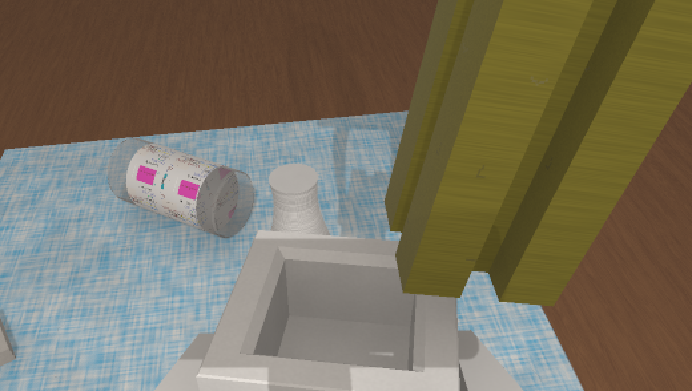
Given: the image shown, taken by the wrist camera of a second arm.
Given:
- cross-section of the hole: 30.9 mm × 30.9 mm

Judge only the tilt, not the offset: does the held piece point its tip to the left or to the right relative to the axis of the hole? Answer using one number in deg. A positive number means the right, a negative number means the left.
-10
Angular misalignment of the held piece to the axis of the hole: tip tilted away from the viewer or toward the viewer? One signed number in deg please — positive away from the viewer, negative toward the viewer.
0
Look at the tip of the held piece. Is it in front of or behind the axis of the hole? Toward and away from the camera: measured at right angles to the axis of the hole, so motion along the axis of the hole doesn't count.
behind
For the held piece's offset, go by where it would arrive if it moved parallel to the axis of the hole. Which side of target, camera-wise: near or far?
Far.
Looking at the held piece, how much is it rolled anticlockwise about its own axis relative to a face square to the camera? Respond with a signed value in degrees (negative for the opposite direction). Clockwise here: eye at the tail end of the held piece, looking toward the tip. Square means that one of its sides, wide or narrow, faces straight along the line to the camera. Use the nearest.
+26
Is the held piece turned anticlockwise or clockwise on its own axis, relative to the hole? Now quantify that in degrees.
anticlockwise, 11 degrees
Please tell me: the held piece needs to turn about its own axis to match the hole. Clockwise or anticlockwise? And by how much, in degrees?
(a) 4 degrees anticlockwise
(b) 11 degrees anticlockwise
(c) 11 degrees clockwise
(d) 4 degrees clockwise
c
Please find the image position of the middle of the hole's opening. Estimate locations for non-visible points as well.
[341, 301]
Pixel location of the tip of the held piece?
[462, 250]
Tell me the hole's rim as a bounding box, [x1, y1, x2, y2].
[251, 252, 418, 363]
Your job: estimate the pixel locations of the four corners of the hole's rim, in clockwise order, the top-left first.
[284, 252], [418, 263], [413, 363], [251, 346]
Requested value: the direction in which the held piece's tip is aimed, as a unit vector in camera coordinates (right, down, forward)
[-0.16, 0.70, 0.70]
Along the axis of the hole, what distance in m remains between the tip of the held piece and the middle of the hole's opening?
0.009 m
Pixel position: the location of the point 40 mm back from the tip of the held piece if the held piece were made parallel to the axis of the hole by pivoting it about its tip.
[502, 44]
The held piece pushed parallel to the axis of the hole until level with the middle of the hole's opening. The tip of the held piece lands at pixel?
[456, 282]
